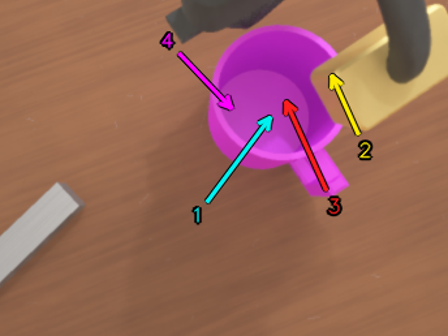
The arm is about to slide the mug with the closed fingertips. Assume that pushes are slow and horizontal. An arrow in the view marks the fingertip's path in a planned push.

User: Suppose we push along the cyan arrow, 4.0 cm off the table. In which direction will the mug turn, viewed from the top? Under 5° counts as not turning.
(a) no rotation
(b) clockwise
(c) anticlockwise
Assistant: a
